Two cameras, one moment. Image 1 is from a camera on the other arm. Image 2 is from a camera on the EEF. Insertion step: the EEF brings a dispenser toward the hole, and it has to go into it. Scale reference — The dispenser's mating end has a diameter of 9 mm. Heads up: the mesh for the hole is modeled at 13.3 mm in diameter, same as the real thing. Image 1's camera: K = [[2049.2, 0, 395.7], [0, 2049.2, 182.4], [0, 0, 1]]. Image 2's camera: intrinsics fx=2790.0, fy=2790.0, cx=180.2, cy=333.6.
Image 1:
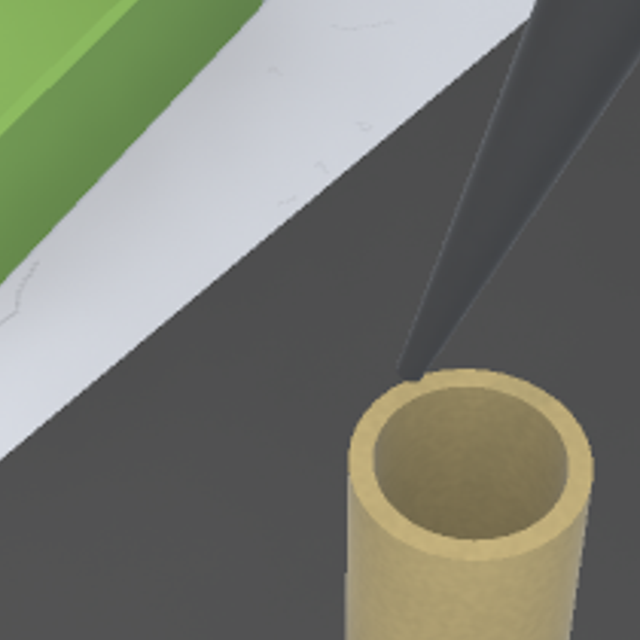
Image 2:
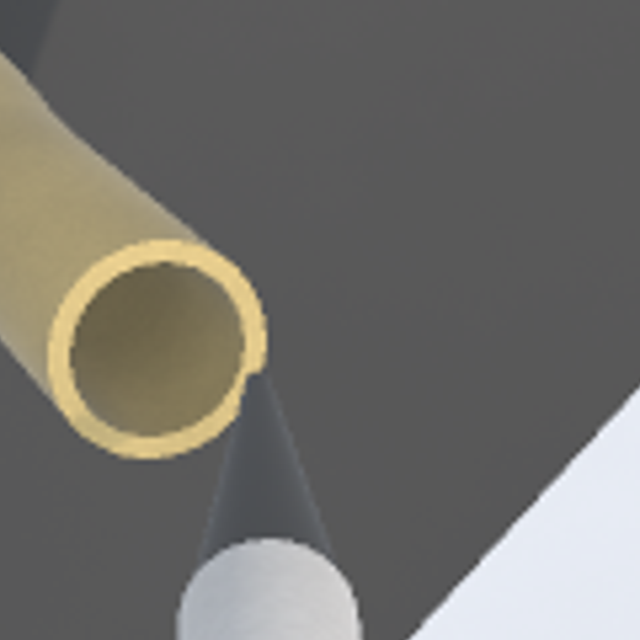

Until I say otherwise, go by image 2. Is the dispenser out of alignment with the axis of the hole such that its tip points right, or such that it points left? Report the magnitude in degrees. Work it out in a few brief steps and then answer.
Tip at (257, 383)
30 mm back along its center line: (264, 527)
If it were straight, that would be at (416, 529)
The difference has a component of 144.7 px left
At about 15.79 px/mm, that's 144.7 / 15.79 = 9.2 mm
Its tail end leans asin(9.2 / 30) = 18° that way, so its tip points right
Answer: right, 18°
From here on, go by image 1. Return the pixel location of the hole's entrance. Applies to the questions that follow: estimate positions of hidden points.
(470, 460)
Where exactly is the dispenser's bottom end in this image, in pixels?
(409, 372)
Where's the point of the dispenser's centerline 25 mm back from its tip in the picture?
(557, 88)
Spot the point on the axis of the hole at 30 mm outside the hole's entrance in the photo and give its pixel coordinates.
(497, 129)
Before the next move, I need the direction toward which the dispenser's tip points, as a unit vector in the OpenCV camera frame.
[-0.33, 0.70, 0.63]
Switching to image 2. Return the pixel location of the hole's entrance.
(158, 350)
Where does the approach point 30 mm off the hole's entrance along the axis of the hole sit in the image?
(294, 484)
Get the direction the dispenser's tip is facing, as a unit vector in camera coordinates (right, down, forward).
[0.01, -0.27, 0.96]
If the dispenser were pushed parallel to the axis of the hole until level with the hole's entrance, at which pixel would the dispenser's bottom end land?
(216, 345)
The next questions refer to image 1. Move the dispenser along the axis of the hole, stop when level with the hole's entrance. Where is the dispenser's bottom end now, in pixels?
(405, 465)
